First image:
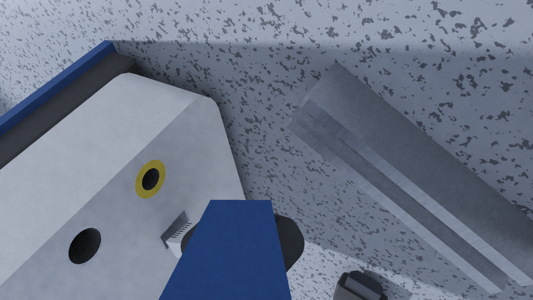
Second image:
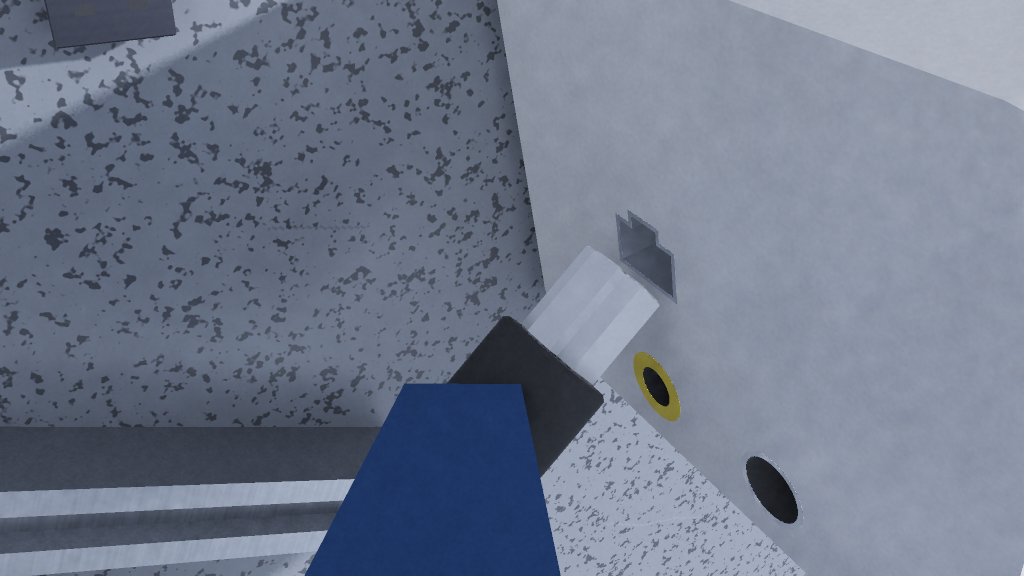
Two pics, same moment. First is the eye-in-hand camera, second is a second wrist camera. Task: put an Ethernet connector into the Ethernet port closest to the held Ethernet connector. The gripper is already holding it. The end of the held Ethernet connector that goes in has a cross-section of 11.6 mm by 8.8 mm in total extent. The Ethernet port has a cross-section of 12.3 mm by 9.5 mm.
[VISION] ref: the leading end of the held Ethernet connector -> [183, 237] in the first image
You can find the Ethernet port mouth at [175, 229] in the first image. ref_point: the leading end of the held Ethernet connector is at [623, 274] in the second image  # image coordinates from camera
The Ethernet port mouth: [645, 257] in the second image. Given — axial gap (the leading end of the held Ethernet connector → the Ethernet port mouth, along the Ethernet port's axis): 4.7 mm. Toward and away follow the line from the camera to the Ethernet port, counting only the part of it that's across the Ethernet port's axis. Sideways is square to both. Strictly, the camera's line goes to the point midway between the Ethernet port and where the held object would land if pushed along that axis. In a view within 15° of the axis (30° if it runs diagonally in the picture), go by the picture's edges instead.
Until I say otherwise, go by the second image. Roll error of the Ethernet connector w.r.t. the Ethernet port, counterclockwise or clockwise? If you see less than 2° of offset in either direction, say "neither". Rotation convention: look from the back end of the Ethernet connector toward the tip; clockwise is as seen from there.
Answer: Clockwise
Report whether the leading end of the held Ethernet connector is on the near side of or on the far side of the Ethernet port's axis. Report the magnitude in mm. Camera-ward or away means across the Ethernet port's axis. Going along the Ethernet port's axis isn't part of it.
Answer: Near side, 1 mm
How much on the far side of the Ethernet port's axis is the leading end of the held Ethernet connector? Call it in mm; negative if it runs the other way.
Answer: -1
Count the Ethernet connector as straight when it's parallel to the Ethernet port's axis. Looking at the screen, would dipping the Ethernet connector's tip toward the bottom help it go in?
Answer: Yes
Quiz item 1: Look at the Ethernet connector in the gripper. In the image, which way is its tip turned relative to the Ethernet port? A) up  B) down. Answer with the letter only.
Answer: A
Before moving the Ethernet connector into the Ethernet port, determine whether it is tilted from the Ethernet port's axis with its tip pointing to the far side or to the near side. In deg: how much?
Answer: Near side, 20°
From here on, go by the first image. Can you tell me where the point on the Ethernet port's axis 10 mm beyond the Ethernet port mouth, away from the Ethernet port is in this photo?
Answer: [197, 241]
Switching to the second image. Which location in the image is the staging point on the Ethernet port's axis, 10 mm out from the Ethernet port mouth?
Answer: [588, 285]
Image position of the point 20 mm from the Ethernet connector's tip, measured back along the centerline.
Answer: [532, 382]
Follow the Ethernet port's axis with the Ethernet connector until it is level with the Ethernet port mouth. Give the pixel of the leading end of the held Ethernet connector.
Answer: [650, 260]
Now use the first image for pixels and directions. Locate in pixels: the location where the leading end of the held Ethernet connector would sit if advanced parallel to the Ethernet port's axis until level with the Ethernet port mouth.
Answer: [173, 232]
